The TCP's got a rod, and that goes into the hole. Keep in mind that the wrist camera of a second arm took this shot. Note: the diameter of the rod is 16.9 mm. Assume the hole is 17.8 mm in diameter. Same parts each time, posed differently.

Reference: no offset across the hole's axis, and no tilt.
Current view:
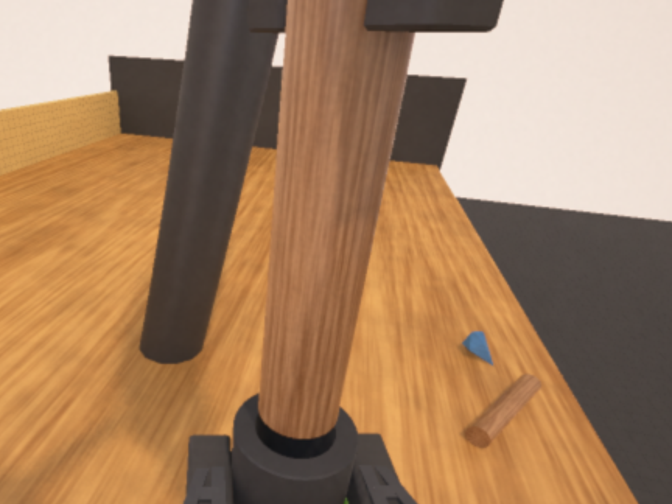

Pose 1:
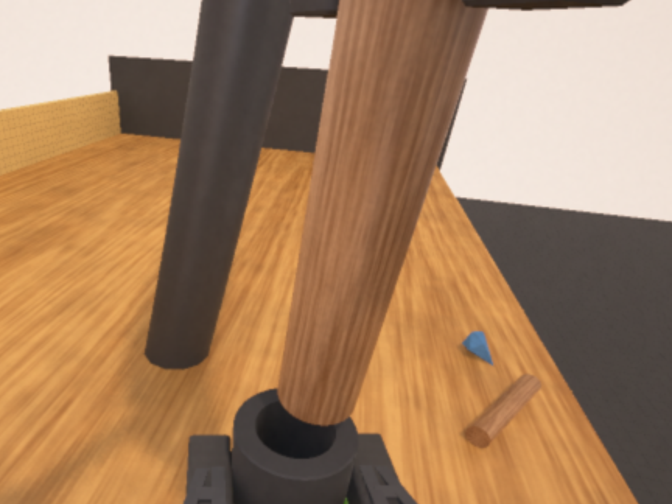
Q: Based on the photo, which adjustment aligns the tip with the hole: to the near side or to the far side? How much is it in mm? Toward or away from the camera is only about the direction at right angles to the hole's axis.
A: near side, 3.2 mm

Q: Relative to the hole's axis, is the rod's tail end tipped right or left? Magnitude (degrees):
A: right, 3 degrees

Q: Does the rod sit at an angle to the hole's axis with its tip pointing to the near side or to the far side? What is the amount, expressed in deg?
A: far side, 7 degrees

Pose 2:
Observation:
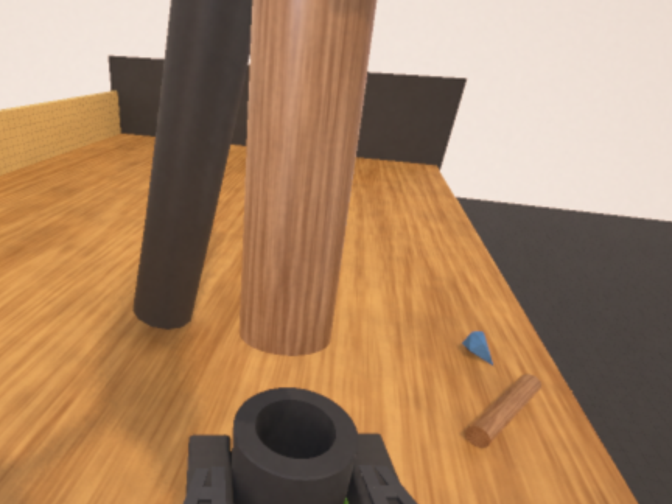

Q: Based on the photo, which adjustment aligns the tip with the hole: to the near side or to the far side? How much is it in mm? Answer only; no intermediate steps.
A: far side, 3.3 mm

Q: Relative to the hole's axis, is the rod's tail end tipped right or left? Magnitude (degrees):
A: left, 1 degree

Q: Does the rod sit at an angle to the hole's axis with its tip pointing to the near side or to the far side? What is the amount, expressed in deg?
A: near side, 8 degrees
